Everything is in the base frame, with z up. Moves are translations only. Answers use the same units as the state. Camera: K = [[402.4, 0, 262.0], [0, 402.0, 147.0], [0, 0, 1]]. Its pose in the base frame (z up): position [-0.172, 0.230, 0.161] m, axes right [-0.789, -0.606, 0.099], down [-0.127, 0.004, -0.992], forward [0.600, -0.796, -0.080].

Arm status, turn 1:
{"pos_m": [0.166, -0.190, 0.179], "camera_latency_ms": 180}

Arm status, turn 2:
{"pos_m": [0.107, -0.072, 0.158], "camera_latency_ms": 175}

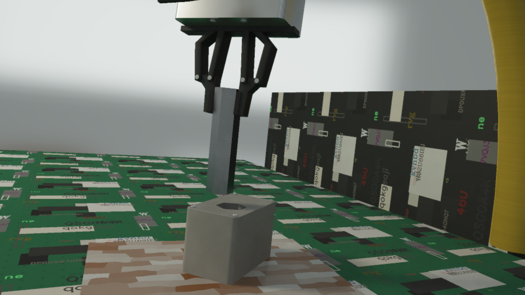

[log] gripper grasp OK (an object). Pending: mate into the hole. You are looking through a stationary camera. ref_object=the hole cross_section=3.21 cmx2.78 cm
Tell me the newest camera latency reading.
175 ms

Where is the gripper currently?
[0.107, -0.072, 0.158]

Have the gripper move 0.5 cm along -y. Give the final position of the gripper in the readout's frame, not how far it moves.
[0.107, -0.077, 0.158]

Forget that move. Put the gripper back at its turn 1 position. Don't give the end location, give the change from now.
[0.059, -0.118, 0.021]
